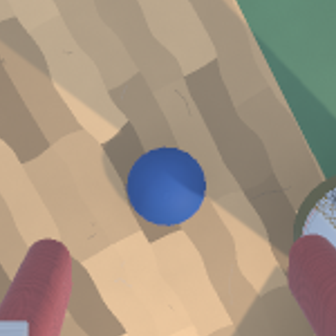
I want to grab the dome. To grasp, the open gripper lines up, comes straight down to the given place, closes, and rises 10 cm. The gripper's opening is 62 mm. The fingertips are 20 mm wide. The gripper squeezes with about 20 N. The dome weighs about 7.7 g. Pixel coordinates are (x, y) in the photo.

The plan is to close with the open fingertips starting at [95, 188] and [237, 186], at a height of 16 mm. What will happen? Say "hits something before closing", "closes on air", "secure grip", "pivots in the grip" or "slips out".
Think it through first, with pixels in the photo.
Way in: clear.
The fingers overlap it by 3 mm from their tips.
They meet a corner or a slope.
That's too steep for friction to hold.
Answer: slips out
